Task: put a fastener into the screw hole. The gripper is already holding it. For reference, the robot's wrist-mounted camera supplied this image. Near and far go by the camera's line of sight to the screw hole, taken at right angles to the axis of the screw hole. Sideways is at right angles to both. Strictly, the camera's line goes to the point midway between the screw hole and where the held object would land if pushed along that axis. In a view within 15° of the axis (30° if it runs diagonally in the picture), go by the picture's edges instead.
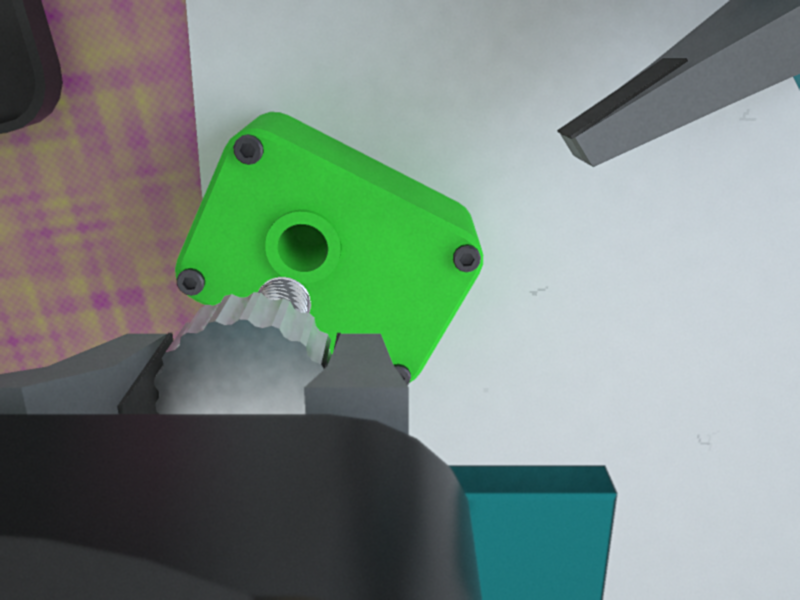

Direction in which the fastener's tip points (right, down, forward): [0.01, -0.38, 0.93]
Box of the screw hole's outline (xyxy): [277, 223, 328, 272]
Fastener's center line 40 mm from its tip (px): [246, 393]

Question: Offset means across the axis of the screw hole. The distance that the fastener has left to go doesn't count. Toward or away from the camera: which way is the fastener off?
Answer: Away from the camera

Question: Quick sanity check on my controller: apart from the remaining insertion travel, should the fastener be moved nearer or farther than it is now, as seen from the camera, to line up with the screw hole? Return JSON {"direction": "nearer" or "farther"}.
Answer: {"direction": "nearer"}
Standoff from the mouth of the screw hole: 2.45 cm
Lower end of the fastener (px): [283, 301]
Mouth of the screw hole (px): [302, 248]

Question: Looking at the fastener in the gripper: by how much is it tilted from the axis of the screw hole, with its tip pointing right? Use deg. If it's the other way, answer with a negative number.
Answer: 0
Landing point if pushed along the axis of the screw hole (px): [298, 263]
